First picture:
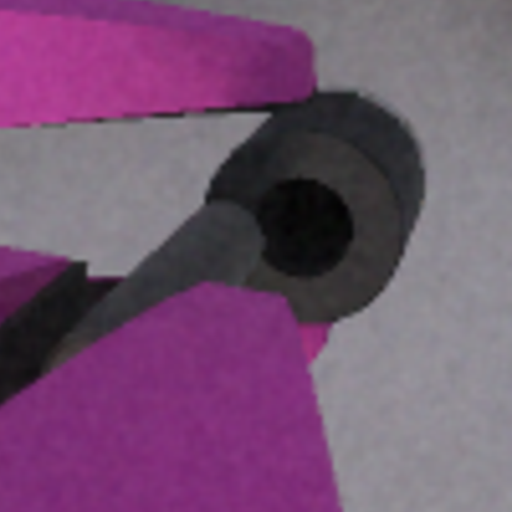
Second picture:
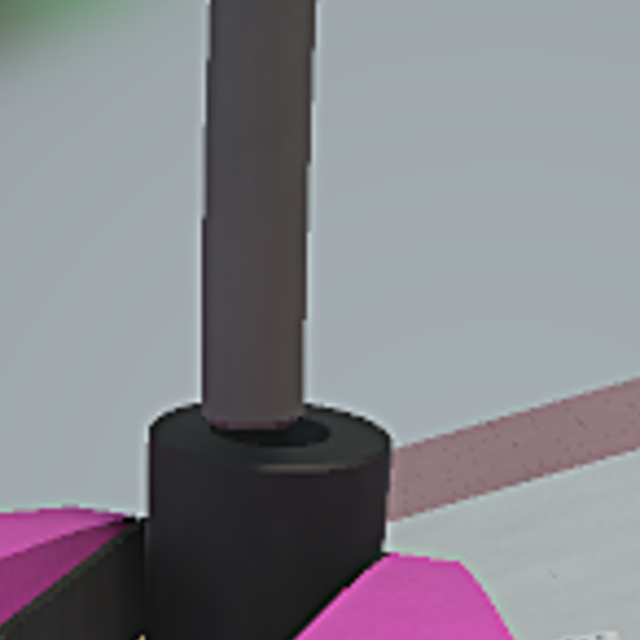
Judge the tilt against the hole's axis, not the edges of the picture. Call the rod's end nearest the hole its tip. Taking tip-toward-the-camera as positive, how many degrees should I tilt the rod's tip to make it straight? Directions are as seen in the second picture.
-3.9 degrees
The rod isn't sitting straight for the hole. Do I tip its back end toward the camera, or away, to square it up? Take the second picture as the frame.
Toward
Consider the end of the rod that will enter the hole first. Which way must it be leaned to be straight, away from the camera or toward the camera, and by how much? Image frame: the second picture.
Away from the camera, 3.9°
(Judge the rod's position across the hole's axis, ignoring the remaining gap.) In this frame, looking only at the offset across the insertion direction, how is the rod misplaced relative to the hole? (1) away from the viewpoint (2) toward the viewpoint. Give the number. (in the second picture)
2
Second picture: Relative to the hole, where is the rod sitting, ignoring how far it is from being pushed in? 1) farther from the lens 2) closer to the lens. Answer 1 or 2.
2
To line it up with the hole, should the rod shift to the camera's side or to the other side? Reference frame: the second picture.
the other side
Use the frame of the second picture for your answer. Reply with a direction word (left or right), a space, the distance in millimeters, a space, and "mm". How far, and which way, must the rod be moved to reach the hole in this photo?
right 1.5 mm
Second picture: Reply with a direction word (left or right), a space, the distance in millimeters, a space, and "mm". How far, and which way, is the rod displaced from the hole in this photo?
left 1.5 mm
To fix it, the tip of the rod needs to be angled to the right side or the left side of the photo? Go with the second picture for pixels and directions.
It needs to be angled to the left side.
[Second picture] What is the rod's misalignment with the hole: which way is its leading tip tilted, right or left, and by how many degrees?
Right, 3.2 degrees
